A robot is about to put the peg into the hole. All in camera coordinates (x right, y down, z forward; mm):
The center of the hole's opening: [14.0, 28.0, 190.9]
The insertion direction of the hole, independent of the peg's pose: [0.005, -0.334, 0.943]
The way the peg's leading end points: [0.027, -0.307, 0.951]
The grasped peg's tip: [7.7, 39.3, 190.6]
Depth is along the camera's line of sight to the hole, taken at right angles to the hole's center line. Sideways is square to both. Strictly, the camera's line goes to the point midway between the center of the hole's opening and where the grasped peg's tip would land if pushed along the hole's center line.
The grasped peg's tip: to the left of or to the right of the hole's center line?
left

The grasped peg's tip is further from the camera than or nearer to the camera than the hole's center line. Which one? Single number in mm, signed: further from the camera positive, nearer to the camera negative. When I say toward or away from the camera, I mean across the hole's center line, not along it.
9.8

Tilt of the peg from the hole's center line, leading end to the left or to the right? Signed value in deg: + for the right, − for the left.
1

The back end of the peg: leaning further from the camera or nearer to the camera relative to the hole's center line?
nearer
